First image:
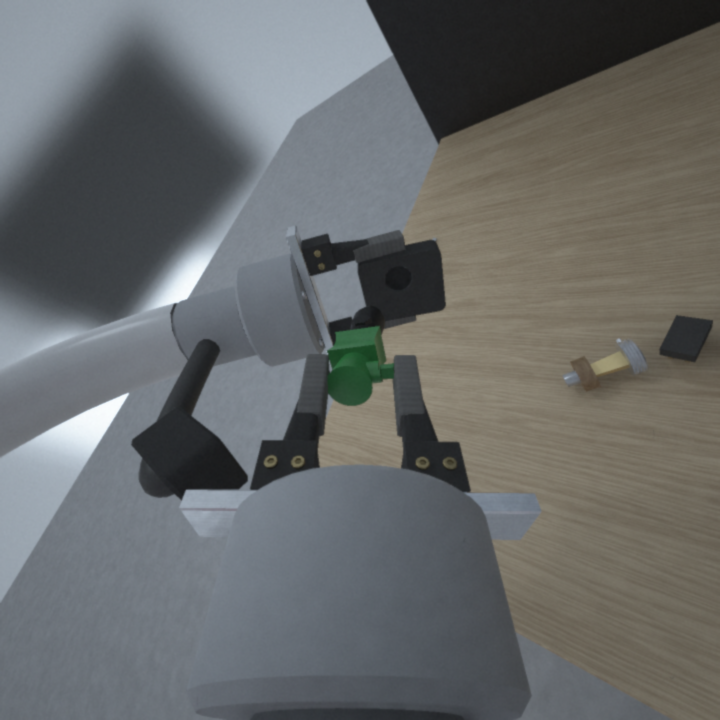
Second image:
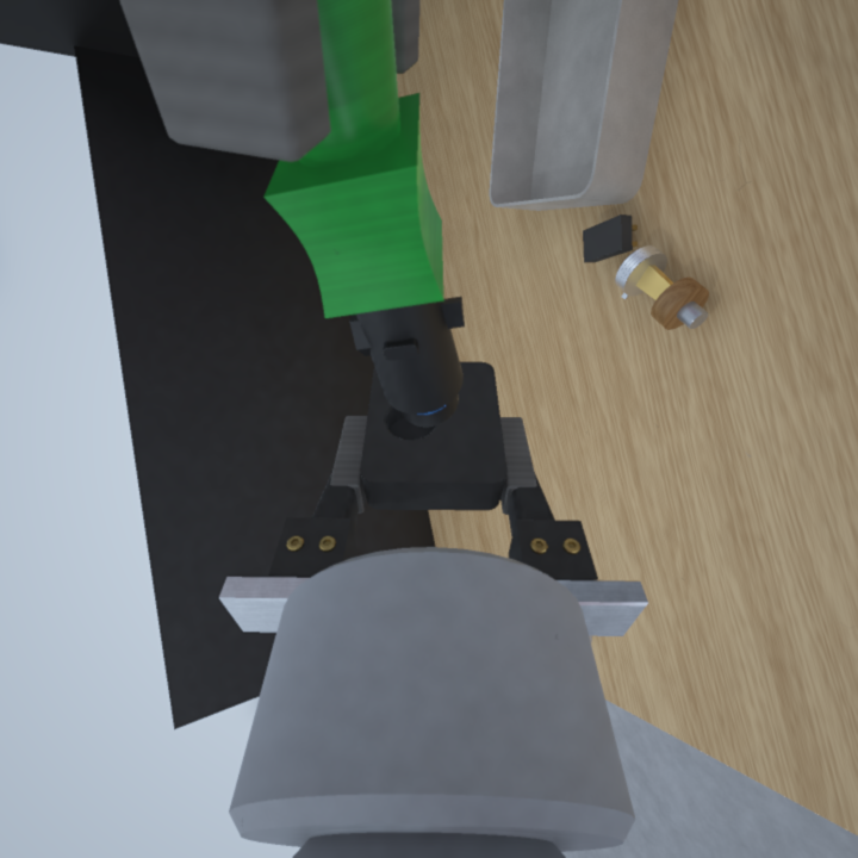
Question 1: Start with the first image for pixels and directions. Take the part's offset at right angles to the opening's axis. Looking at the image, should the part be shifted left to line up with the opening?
No
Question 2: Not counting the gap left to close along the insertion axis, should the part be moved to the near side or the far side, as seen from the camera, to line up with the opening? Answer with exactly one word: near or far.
near
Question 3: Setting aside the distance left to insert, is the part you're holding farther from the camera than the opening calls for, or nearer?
Farther
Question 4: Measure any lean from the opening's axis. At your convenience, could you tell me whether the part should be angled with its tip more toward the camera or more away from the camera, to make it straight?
Toward
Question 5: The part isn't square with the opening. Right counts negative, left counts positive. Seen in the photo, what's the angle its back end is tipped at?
6°
